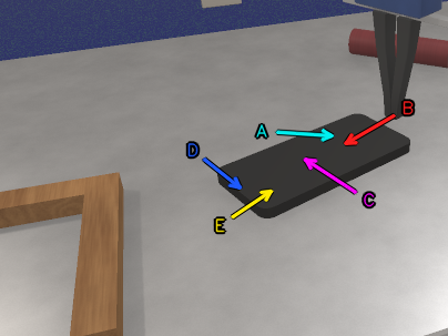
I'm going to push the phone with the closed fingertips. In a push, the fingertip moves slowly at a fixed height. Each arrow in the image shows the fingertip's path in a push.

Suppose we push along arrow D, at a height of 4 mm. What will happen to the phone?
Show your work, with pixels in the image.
The push goes from (204, 159) to (239, 187).
In the image, it goes mostly right.
The center of mass is at (317, 159).
The push's line passes below the center of mass.
Pushing right, below the center of mass, turns it counterclockwise.
Answer: It slides, and turns counterclockwise by about 20° (seen from above).
